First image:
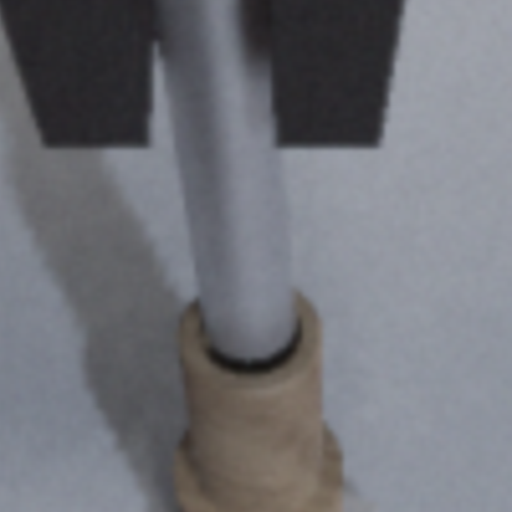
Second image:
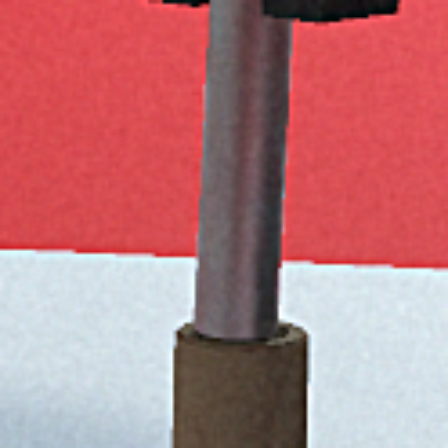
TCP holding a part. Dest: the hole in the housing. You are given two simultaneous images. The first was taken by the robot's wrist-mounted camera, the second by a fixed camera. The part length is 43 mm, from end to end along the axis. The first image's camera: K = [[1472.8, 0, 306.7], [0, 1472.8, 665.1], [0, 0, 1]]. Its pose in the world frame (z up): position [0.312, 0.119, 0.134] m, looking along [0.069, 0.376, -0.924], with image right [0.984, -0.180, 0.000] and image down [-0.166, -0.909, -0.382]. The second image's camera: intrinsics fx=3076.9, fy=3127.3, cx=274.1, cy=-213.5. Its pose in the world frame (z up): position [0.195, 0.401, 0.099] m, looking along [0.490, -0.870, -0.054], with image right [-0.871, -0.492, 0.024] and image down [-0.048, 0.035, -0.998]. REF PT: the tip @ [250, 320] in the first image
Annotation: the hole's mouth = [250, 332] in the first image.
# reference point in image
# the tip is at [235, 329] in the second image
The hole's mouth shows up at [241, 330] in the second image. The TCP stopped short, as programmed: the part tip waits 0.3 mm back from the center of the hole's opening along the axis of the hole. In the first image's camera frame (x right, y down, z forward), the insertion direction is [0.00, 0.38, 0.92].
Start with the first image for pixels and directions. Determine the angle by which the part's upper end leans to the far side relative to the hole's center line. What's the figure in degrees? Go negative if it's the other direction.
0
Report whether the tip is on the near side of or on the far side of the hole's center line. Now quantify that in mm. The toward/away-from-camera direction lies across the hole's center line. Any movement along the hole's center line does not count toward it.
Far side, 1 mm
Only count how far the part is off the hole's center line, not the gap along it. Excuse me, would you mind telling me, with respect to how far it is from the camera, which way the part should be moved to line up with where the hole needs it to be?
Nearer the camera
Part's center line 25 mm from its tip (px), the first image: [220, 69]
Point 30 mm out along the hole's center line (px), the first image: [231, 16]
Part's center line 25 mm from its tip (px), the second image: [250, 21]
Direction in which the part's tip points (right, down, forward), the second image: [-0.05, 1.00, 0.07]
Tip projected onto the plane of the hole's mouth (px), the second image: [235, 332]
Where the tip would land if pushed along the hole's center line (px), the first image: [250, 322]
